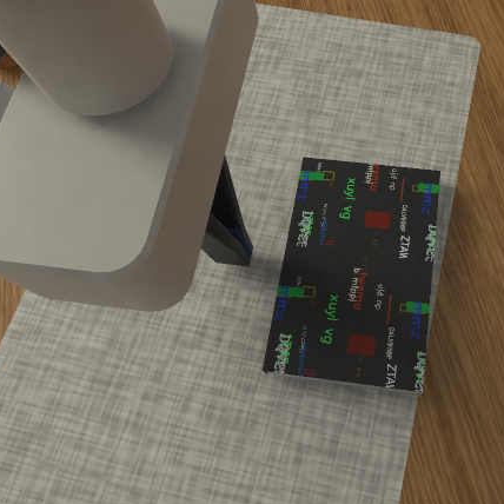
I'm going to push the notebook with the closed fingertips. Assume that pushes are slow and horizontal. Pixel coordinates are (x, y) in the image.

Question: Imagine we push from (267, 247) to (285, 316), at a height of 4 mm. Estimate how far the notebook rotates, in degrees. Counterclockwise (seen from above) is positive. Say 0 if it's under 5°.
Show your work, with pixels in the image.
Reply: In the image, it goes mostly down.
The center of mass is at (357, 267).
The push's line passes left of the center of mass.
Pushing down, left of the center of mass, turns it counterclockwise.
Answer: 12
